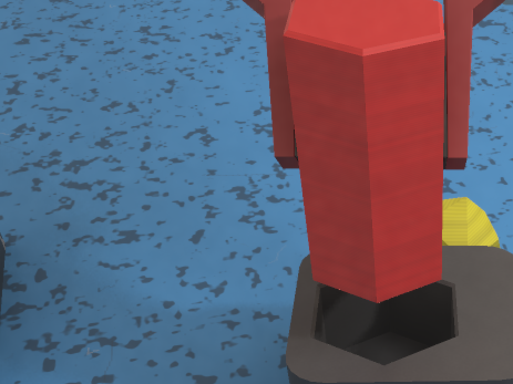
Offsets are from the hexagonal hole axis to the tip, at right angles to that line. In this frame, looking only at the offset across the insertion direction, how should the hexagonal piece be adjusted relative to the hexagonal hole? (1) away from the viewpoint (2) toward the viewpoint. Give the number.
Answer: 2
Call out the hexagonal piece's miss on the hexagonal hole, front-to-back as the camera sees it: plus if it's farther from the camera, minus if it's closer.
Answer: +1.7 mm
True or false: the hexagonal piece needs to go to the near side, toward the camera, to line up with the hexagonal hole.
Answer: True
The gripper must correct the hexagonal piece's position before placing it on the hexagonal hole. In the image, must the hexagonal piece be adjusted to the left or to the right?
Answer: To the right
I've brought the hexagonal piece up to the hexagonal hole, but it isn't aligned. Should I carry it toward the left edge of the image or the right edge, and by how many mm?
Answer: The right edge, 1.3 mm
